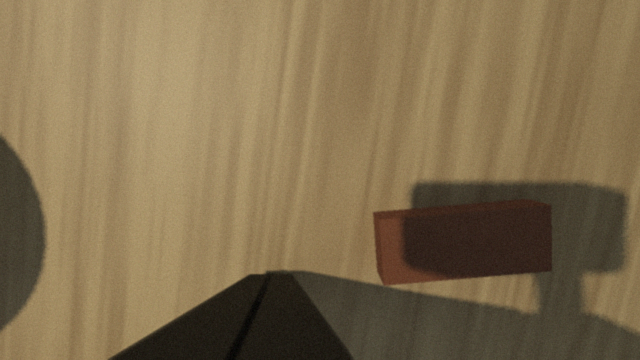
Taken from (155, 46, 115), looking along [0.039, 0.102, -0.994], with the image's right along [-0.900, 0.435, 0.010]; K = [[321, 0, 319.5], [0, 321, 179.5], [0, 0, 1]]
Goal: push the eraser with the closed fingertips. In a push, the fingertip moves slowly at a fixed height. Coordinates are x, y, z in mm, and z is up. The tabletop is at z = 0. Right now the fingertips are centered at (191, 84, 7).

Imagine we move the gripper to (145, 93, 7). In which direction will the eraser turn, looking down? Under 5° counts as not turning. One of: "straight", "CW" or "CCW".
straight

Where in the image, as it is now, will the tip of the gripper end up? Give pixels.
(401, 253)

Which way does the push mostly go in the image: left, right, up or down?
right

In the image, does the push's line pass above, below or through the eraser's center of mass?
Through it

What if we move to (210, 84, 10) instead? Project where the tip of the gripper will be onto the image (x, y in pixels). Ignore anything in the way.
(219, 313)
